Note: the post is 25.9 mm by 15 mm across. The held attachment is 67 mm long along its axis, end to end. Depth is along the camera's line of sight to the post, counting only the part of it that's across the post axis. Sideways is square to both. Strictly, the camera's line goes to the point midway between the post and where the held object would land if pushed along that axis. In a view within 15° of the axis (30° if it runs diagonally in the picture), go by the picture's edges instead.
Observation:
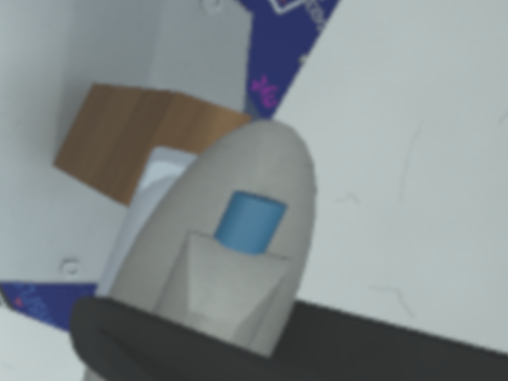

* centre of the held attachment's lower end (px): (180, 234)
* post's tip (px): (183, 161)
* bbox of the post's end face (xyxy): [118, 90, 252, 229]
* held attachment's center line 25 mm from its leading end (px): (182, 270)
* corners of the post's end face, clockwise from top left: (178, 90), (252, 116), (188, 229), (118, 203)
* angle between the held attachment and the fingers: 32°
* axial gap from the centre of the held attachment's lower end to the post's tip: 19 mm
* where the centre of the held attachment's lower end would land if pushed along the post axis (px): (145, 214)
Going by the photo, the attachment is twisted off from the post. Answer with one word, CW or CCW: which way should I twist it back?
CW
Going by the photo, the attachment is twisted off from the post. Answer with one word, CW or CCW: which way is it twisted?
CCW
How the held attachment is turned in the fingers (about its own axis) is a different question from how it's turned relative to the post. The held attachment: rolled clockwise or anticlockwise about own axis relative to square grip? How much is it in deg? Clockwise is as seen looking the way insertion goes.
11° clockwise
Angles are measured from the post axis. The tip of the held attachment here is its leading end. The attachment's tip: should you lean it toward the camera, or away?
toward
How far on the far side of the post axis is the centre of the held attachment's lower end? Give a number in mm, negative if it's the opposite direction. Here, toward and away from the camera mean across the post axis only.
-1
